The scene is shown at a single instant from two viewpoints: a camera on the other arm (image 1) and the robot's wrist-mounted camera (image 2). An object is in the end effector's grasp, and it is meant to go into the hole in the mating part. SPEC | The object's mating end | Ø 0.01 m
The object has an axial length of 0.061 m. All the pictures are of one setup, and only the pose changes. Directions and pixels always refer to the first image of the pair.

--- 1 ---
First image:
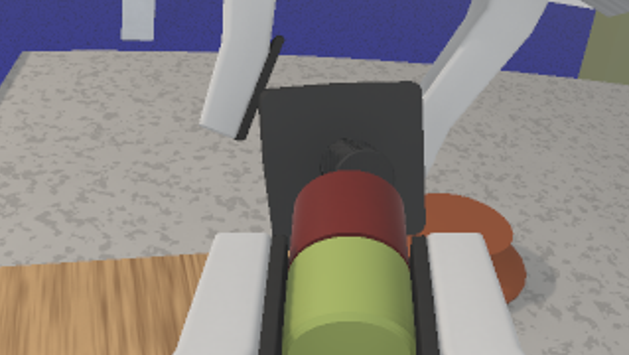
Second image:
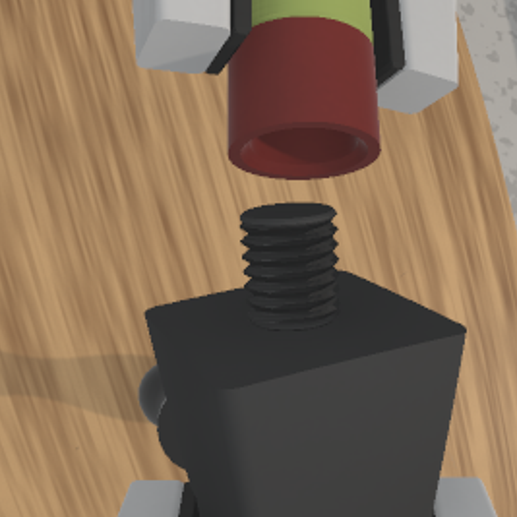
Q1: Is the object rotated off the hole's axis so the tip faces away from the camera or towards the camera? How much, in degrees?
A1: 26° towards

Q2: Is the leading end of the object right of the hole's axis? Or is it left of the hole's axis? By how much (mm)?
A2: 2.4 mm right

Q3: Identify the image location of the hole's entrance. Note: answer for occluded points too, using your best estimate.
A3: (349, 214)

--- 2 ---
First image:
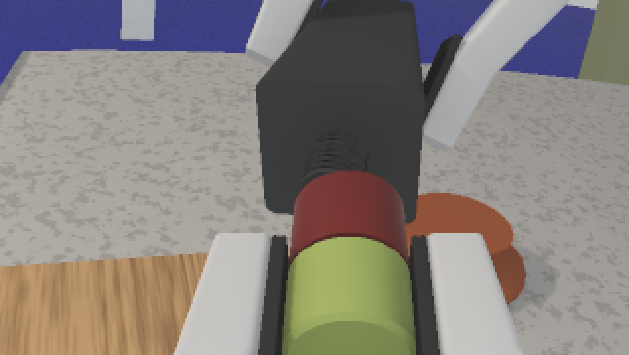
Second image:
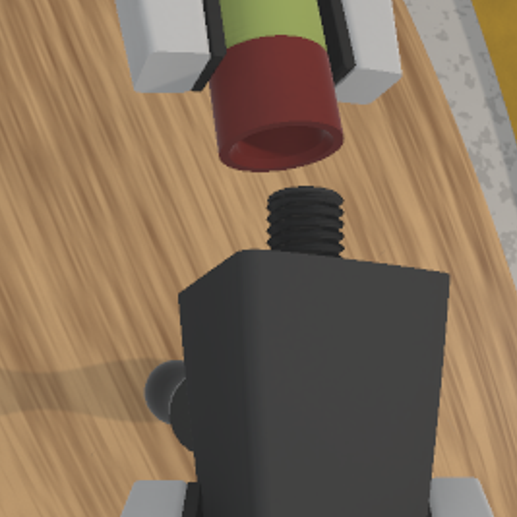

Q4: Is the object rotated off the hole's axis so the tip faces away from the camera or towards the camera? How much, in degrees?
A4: 3° towards

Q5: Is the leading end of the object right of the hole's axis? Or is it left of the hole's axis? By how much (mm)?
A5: 3.0 mm left

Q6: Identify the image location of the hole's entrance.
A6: (349, 214)

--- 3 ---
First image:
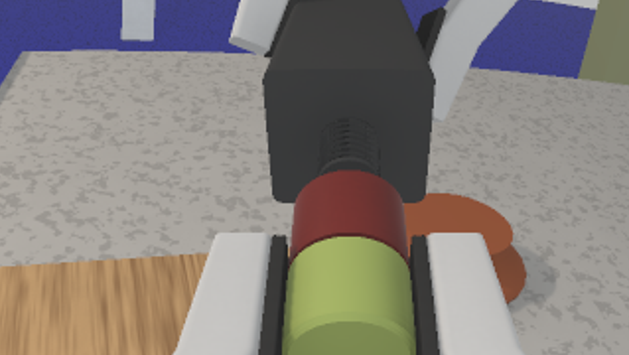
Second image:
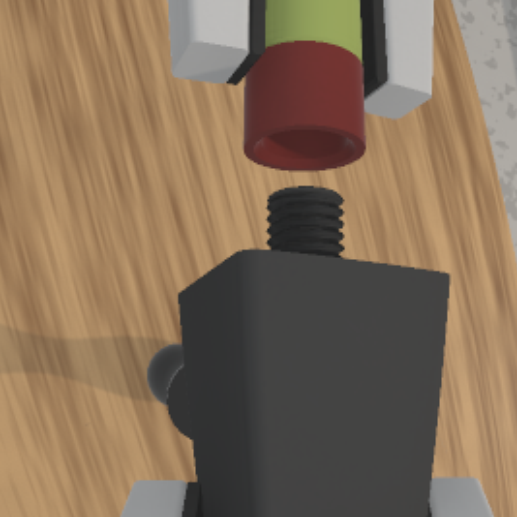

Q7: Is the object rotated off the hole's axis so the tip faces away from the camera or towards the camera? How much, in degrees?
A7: 0°

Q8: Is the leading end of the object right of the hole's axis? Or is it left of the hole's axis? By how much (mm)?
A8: 0.0 mm

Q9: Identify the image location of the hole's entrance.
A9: (349, 214)

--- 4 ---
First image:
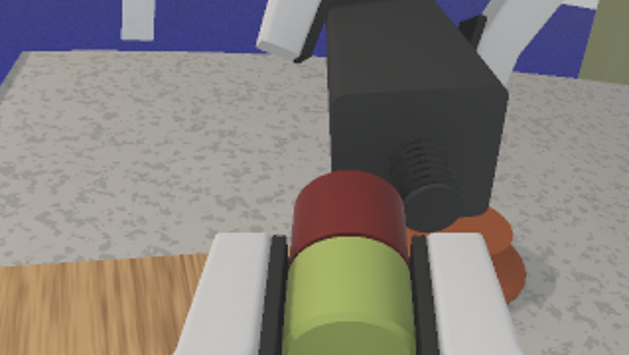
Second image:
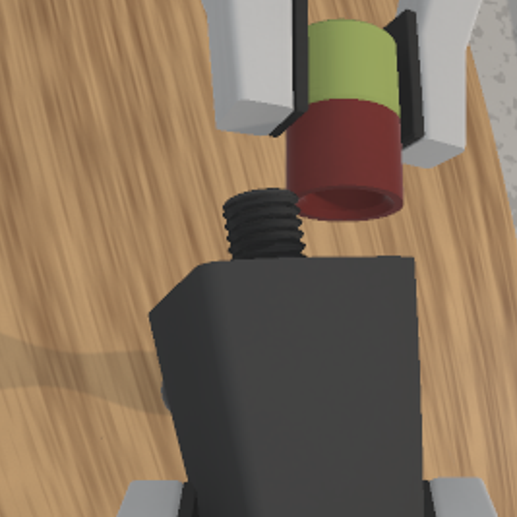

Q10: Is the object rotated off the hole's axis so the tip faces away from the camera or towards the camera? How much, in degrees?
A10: 3° away

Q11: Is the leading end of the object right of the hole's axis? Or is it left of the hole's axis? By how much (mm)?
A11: 12.2 mm right

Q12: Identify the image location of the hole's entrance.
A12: (349, 214)

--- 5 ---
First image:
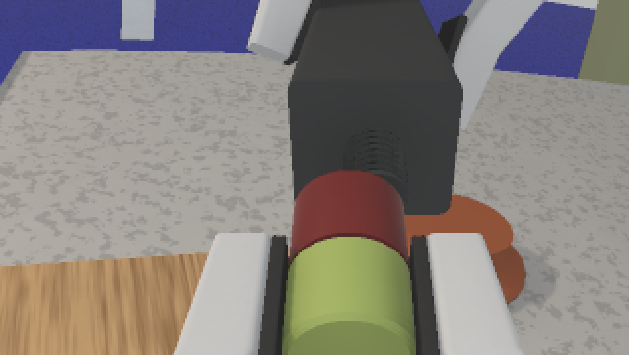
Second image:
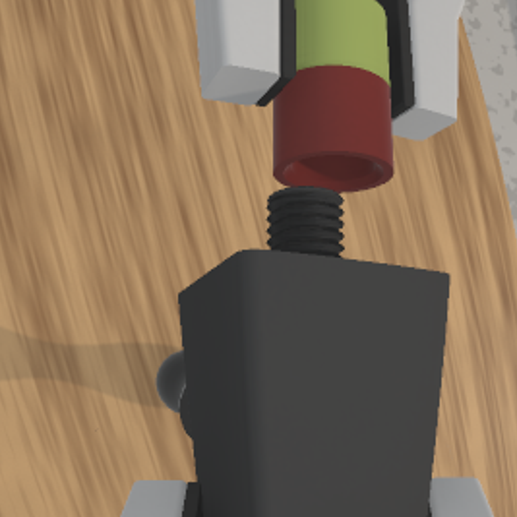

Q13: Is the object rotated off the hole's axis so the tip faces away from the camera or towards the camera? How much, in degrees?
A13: 0°

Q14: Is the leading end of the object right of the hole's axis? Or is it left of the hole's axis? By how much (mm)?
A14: 4.1 mm right

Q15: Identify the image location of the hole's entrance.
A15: (349, 214)
